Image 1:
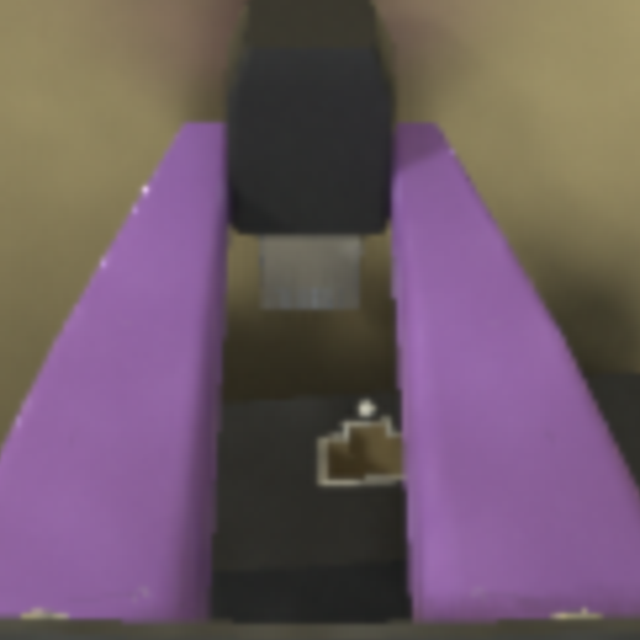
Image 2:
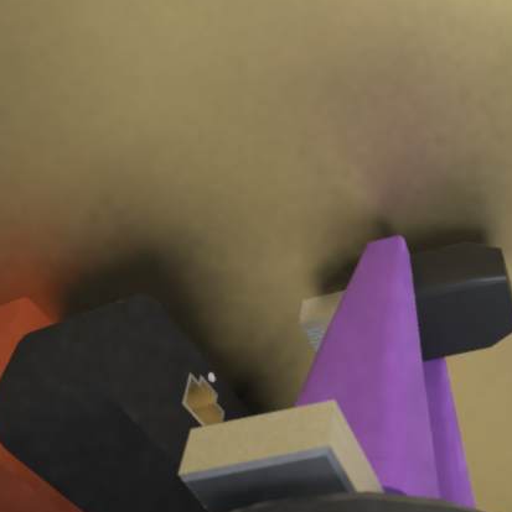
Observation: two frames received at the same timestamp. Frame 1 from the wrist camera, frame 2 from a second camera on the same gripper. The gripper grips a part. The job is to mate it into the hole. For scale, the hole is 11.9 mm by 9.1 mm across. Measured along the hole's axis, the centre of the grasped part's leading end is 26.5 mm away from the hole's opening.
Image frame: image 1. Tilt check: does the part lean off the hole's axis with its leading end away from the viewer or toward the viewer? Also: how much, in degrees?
Away, 2.5 degrees

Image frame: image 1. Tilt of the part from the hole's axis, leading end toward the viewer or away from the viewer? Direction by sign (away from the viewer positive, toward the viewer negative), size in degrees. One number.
2.5

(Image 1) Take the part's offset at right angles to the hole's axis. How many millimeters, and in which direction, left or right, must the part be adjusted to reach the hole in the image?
6 mm, right

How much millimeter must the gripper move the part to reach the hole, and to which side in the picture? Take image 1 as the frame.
6 mm to the right

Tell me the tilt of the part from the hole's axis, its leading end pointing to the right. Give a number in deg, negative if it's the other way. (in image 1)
-4.4

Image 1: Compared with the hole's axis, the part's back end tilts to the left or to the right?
Right

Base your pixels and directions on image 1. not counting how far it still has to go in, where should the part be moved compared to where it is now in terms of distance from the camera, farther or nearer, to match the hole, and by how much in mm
nearer, 6 mm

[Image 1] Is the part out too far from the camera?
Yes
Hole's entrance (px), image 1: (369, 458)
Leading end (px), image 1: (310, 291)
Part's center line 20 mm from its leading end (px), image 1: (310, 166)
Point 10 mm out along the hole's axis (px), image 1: (365, 409)
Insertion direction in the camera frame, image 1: [0.08, 0.77, 0.63]
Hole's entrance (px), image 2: (204, 408)
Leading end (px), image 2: (311, 332)
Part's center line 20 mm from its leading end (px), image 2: (409, 310)
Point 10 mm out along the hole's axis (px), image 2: (248, 394)
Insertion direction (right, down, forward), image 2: [-0.93, 0.30, 0.21]
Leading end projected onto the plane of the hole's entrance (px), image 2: (193, 370)
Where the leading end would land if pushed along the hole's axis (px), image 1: (325, 429)
